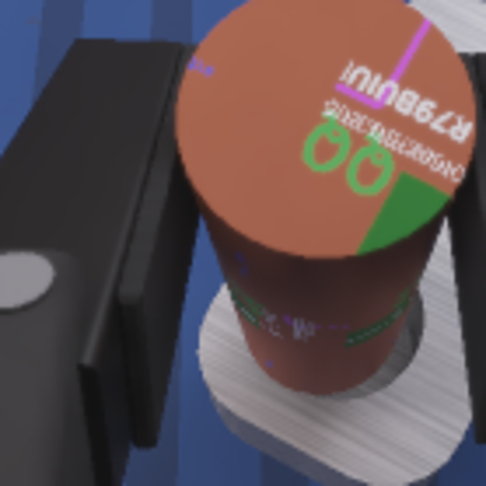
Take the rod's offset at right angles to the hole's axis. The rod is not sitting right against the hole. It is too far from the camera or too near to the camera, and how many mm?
Too near to the camera, by 2 mm.
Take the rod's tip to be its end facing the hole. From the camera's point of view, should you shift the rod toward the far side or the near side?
The far side
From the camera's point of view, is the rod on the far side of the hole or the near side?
The near side
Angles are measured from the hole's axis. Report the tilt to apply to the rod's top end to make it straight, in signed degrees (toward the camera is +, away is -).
-5°
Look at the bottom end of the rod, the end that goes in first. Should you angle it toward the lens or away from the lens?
toward
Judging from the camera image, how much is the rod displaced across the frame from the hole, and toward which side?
3 mm toward the left
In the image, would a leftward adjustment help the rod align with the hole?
No
